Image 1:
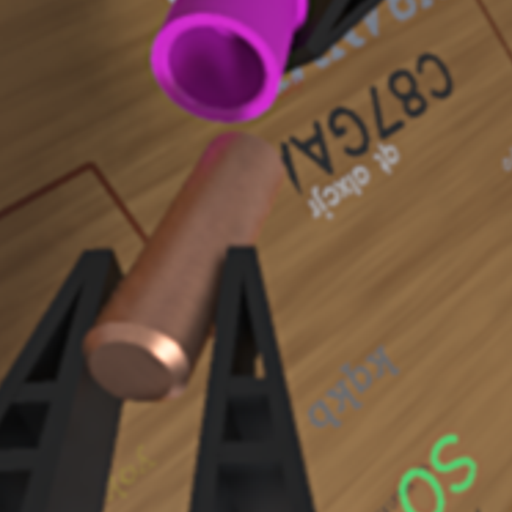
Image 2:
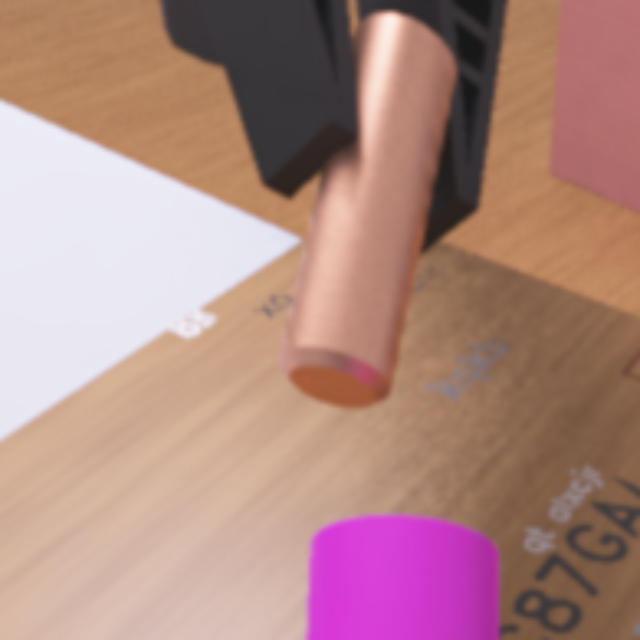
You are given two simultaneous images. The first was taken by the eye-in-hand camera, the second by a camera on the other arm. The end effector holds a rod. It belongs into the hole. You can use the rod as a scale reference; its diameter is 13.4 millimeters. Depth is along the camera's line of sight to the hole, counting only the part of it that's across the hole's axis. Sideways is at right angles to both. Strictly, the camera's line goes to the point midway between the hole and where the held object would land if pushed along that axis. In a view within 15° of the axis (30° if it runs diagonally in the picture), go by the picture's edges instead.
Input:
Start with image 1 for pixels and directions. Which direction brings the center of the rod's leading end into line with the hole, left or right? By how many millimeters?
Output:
left, 9 mm
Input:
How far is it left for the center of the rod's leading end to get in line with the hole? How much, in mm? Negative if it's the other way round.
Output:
9
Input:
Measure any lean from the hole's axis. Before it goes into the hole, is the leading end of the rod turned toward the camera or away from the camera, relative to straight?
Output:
away
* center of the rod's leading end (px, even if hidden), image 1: (246,163)
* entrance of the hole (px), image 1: (216,71)
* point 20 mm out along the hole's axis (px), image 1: (192,139)
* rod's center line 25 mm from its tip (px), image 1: (198,251)
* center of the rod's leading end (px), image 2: (332,387)
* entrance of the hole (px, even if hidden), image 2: (406,552)
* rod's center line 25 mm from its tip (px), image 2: (371,211)
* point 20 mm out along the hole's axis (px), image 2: (409,403)
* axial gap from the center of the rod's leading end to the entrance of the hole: 20 mm
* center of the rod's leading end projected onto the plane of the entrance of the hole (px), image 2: (326,542)
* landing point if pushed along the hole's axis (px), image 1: (265,92)
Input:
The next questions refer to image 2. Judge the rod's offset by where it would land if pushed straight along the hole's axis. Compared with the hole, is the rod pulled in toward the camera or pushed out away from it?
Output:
Pulled in
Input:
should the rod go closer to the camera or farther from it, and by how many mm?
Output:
farther from the camera, 1 mm
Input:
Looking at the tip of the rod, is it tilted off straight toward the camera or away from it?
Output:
Away
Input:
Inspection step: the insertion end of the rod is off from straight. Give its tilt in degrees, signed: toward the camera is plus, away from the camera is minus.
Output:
-3°
